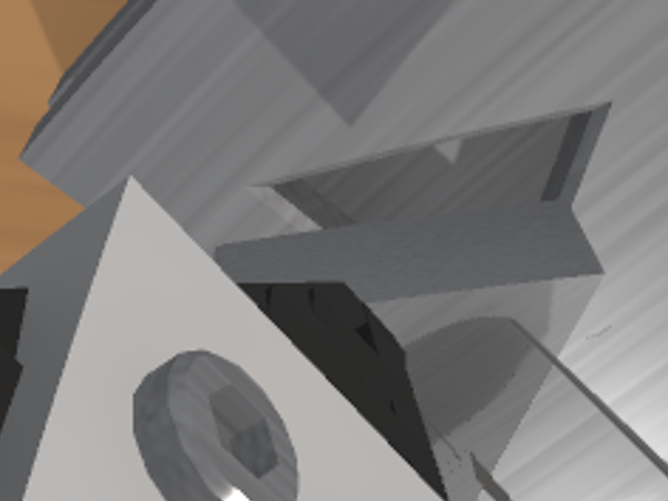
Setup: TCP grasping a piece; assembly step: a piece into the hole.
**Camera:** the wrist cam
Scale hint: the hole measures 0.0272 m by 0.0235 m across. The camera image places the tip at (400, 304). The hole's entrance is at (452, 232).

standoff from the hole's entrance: 11.6 mm
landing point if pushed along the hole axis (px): (400, 226)
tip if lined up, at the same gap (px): (457, 310)

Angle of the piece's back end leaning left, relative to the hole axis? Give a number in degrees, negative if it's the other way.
-5

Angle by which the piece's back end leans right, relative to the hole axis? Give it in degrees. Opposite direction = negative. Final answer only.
5

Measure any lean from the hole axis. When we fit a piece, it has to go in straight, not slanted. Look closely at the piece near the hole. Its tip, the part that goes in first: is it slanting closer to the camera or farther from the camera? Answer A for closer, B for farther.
B
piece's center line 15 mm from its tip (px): (421, 408)
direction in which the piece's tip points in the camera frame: [-0.10, -0.61, 0.79]

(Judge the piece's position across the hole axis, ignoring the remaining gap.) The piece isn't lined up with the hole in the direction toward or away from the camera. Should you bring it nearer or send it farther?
Farther

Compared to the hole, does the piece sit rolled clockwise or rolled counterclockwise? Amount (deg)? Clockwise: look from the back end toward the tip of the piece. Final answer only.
clockwise, 10°

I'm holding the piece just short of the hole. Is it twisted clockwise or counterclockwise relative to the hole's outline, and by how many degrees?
Clockwise, 10 degrees.
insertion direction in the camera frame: [-0.01, -0.70, 0.71]
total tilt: 9°
